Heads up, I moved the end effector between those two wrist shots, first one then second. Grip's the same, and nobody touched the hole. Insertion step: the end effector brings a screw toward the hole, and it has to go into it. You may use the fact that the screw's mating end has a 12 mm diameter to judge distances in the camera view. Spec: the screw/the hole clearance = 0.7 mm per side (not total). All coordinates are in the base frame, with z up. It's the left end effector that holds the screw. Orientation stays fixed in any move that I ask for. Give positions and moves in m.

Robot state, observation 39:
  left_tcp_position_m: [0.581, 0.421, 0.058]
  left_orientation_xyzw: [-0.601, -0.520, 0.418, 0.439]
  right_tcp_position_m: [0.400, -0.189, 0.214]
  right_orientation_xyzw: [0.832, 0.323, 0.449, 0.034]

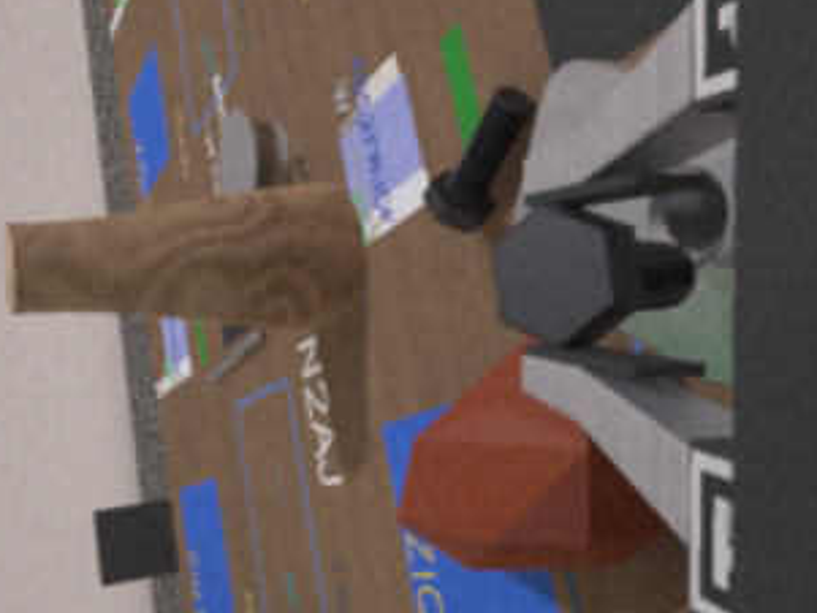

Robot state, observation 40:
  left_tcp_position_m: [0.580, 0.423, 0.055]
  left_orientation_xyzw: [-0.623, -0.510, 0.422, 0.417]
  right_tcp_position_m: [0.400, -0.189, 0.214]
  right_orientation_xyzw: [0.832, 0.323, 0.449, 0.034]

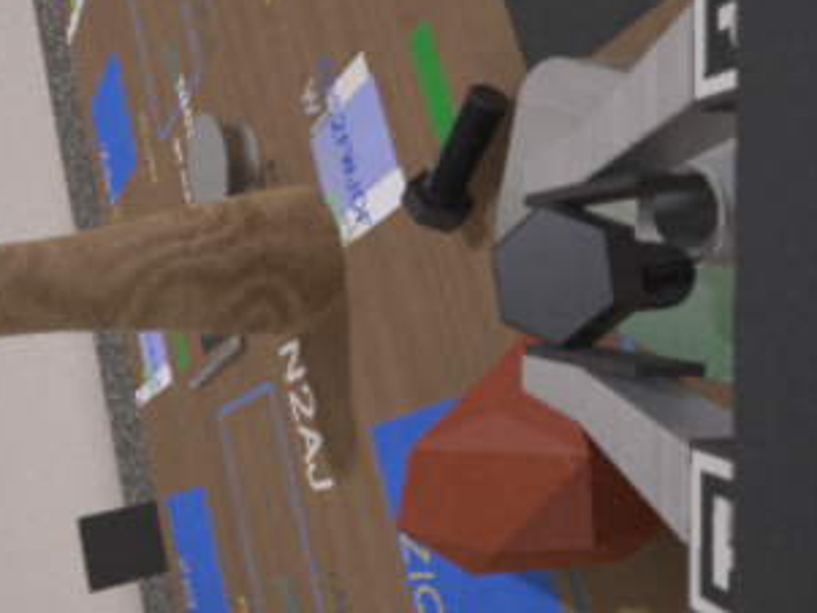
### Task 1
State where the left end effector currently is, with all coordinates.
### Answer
[0.580, 0.423, 0.055]

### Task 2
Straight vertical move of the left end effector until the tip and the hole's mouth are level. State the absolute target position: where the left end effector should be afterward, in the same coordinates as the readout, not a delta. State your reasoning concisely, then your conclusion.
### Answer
Now at [0.580, 0.423, 0.055]
Move by [0.000, 0.000, -0.003]
x: 0.580 + 0.000 = 0.580
y: 0.423 + 0.000 = 0.423
z: 0.055 - 0.003 = 0.052
So: [0.580, 0.423, 0.052]

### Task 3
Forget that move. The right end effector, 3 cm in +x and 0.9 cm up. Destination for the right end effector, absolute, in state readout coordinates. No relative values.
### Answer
[0.430, -0.189, 0.223]

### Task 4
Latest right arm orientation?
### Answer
[0.832, 0.323, 0.449, 0.034]
